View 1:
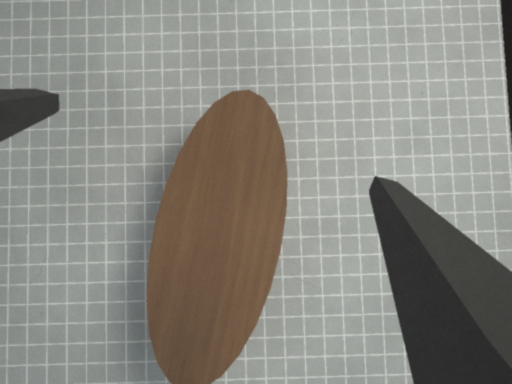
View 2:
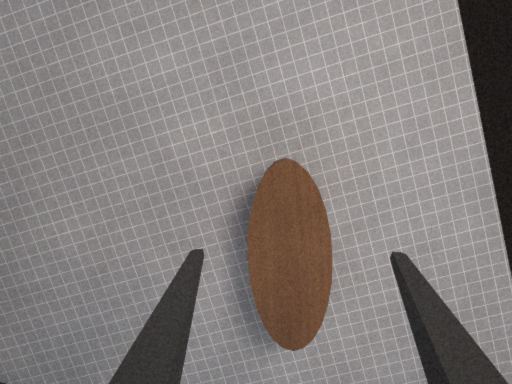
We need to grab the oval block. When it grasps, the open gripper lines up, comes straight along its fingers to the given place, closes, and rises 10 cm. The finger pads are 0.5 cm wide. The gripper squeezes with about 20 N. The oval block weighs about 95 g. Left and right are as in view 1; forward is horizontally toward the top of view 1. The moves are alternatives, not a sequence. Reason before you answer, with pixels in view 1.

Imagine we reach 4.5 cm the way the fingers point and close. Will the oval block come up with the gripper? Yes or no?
Open fingertips: (134, 77) and (352, 133)
Their height above the table: 5.5 cm
Way in: clear.
Between the pads: nothing. They close 3.0 cm short of it.
Answer: No

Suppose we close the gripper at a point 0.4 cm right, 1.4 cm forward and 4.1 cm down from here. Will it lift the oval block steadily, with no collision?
Open fingertips: (130, 99) and (345, 154)
Their height above the table: 5.3 cm
Way in: clear.
Between the pads: nothing. They close 2.8 cm short of it.
Answer: No
